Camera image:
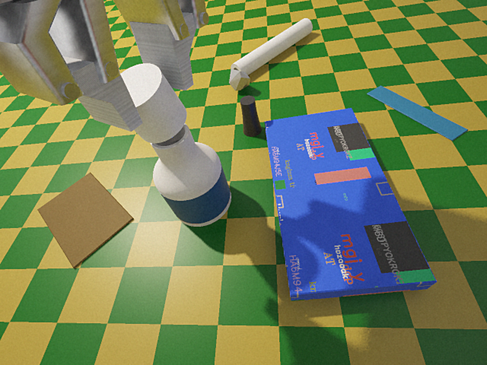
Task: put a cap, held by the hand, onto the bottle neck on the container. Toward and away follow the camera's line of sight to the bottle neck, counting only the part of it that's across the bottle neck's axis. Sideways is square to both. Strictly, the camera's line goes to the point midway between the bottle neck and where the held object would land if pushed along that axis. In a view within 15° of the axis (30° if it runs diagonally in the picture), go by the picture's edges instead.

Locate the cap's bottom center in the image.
(162, 121)

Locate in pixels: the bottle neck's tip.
(169, 134)

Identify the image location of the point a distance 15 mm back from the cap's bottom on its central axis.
(145, 100)

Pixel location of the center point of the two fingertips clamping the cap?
(146, 100)

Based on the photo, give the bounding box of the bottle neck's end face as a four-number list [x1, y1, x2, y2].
[150, 121, 188, 148]

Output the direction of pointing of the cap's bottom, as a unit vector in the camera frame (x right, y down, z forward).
[0.26, 0.43, 0.87]

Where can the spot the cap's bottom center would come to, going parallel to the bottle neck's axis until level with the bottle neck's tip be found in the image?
(169, 134)

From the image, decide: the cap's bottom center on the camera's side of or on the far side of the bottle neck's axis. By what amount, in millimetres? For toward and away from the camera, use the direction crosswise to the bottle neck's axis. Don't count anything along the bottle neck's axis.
0.1 mm to the camera's side

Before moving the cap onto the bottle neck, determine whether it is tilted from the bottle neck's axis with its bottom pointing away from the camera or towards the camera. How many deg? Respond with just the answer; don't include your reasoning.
7 deg away
